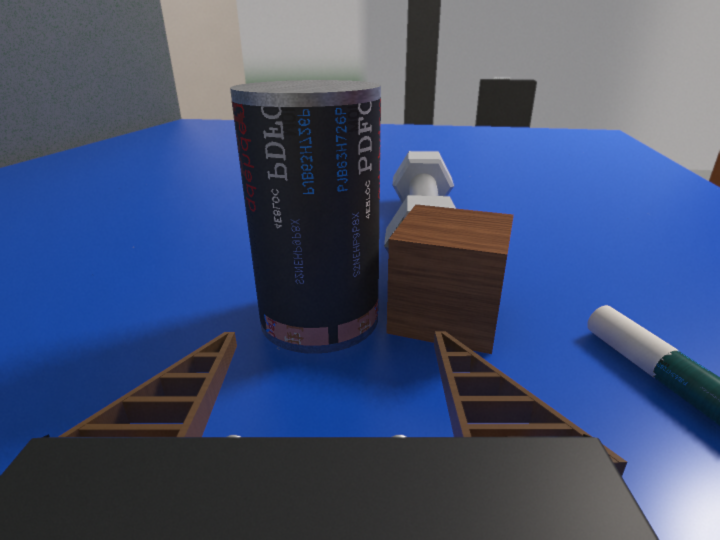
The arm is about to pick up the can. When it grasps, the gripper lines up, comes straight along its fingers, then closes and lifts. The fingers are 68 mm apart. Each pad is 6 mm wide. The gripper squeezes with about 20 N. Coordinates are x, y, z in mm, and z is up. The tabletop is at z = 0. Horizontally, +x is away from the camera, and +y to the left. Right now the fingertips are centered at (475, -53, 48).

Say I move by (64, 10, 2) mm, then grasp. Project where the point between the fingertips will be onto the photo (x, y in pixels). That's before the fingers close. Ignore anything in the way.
(320, 254)

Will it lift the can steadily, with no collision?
No

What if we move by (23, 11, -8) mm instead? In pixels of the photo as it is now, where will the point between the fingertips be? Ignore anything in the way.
(311, 321)

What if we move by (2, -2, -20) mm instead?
(342, 381)
